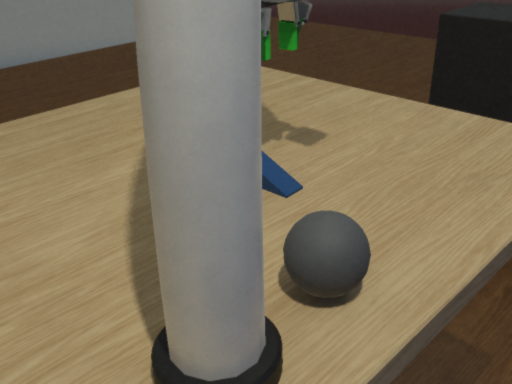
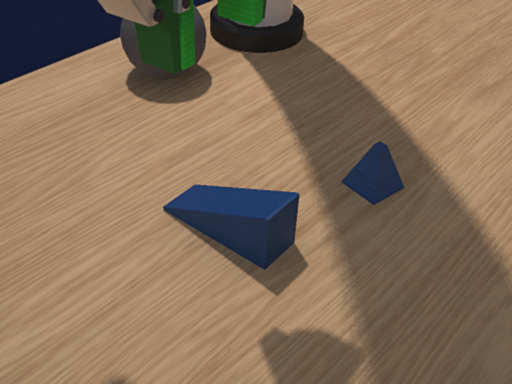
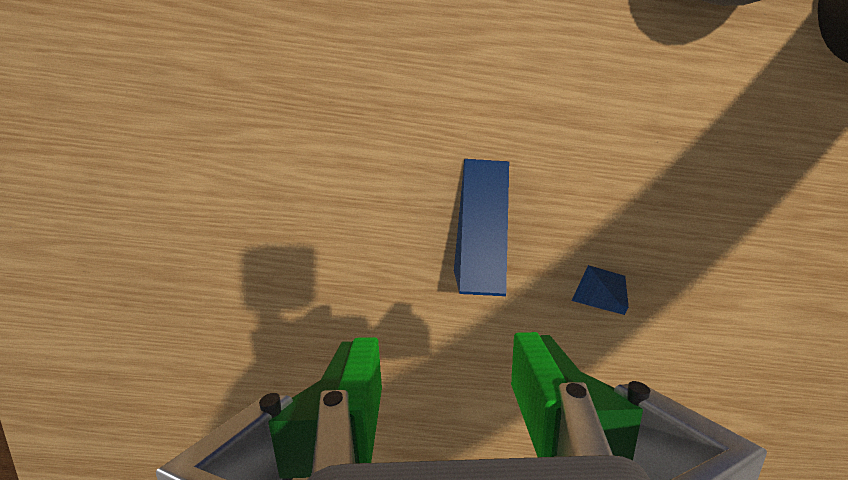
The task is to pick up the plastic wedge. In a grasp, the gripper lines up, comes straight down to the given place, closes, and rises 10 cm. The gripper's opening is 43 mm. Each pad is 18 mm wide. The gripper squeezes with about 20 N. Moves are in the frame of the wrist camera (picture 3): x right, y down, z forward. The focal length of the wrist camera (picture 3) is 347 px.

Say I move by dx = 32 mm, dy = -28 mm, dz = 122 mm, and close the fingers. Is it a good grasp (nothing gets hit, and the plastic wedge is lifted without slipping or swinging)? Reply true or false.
true

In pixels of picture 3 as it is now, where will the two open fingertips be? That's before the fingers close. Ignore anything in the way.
[449, 258] and [513, 256]

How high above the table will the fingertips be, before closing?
19 mm

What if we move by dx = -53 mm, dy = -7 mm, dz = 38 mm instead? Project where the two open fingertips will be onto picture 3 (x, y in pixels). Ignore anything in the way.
[269, 316] and [368, 313]

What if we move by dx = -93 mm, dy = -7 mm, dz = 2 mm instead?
[100, 341] and [230, 337]

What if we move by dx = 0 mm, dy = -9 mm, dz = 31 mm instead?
[389, 314] and [493, 311]

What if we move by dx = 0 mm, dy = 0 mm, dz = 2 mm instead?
[381, 361] and [510, 357]

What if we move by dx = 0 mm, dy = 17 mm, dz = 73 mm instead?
[397, 347] and [477, 344]

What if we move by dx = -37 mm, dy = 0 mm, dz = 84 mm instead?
[333, 311] and [408, 308]

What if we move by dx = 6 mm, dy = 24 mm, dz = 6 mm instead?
[399, 427] and [525, 423]

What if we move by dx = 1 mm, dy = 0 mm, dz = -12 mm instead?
[378, 378] and [525, 373]
